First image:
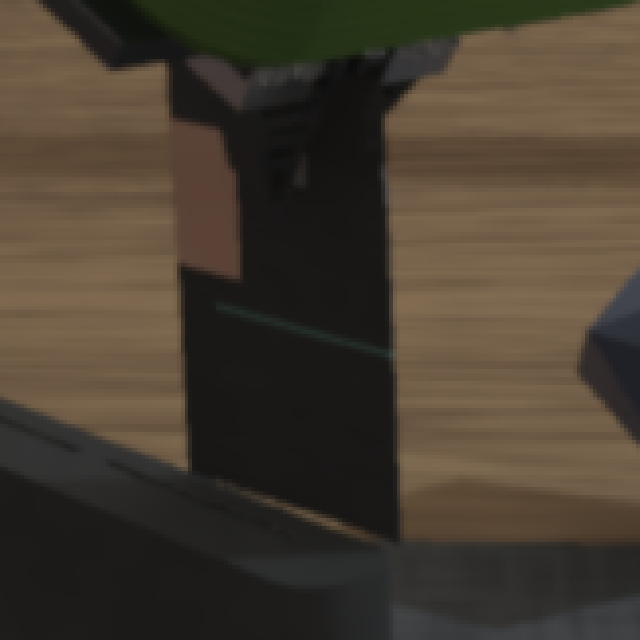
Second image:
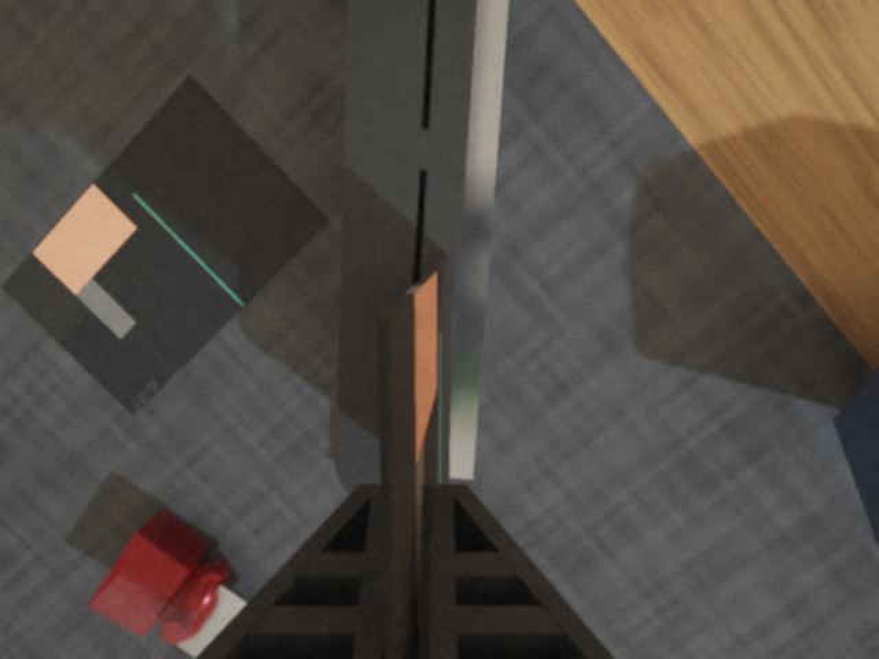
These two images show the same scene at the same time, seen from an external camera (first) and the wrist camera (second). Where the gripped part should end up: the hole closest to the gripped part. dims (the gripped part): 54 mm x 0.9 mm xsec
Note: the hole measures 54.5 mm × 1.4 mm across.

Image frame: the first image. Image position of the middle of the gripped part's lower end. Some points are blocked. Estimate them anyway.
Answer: (291, 506)
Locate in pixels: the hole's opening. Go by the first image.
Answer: (195, 497)
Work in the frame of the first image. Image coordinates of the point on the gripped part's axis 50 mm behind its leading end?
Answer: (278, 248)
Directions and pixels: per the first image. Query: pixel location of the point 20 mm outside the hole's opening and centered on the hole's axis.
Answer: (190, 396)
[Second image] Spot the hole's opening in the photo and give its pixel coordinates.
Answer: (415, 298)
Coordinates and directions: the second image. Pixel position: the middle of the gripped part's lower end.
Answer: (448, 379)
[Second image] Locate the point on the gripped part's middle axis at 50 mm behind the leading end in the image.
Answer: (429, 473)
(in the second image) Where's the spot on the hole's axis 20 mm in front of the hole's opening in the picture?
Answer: (404, 311)
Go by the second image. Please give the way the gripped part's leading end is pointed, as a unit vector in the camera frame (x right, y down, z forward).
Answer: [0.07, -0.17, 0.98]
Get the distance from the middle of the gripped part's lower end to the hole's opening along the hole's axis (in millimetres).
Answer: 0.8 mm
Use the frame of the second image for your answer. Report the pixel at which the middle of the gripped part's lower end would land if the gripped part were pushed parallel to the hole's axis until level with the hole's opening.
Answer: (448, 378)
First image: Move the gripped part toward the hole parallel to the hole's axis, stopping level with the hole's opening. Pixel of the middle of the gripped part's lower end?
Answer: (291, 511)
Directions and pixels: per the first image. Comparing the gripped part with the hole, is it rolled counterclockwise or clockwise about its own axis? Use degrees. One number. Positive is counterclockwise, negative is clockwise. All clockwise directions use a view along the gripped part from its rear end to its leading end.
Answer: 3
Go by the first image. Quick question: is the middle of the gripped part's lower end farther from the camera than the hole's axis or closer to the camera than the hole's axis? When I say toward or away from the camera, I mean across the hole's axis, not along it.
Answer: closer
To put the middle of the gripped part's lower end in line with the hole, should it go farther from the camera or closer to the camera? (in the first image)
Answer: farther
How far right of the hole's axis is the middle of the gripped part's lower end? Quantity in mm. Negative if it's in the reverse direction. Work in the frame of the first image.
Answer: 17.7
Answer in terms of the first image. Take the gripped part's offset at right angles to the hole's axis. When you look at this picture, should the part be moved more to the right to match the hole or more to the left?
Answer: left
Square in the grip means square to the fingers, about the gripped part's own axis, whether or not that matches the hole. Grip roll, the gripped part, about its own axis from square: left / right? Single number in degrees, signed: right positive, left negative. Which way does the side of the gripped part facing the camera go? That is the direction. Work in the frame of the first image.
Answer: 0
